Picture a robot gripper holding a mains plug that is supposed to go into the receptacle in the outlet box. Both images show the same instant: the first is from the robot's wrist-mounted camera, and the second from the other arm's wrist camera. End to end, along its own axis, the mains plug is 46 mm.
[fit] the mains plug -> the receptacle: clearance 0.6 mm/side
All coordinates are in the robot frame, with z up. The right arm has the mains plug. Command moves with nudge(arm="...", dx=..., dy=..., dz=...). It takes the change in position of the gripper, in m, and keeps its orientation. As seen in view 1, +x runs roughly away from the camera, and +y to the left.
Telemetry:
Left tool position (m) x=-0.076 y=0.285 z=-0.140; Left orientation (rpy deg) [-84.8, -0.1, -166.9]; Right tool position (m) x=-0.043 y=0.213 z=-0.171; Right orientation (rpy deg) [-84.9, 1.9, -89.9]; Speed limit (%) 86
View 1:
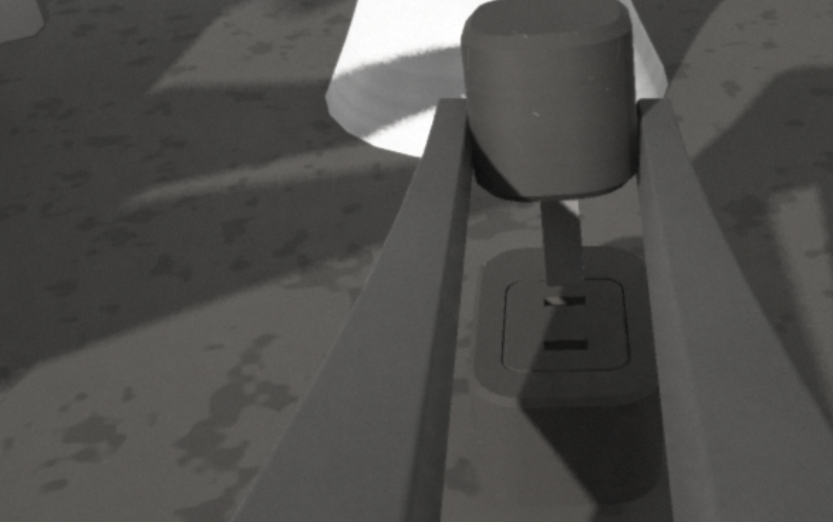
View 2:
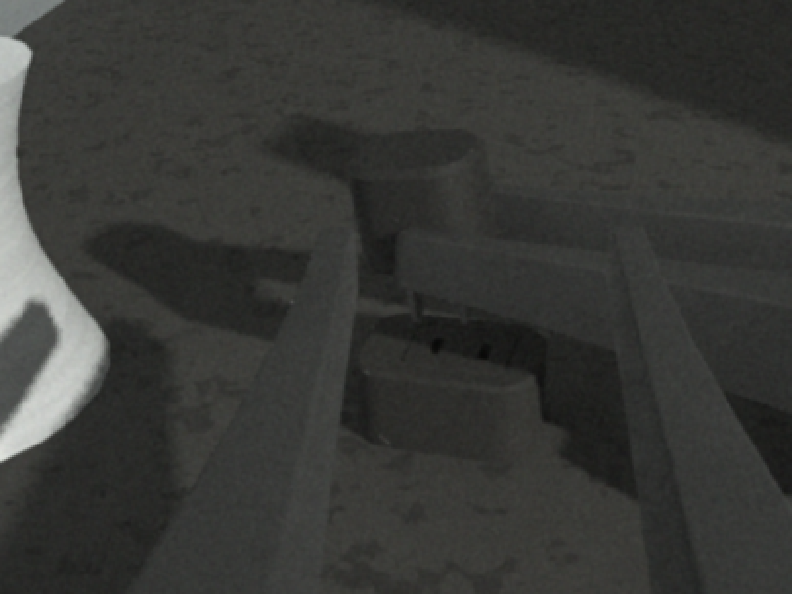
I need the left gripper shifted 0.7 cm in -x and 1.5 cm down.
nudge(arm="left", dx=-0.007, dy=0.000, dz=-0.015)
